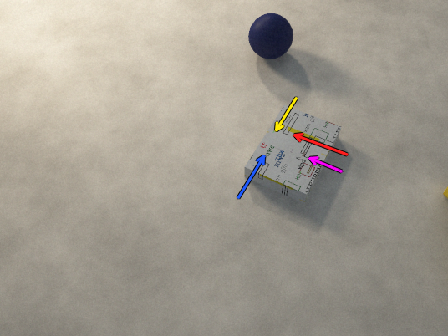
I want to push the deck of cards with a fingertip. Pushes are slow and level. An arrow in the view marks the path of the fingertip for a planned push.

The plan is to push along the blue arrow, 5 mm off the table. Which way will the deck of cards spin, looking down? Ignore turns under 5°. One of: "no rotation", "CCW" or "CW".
CW
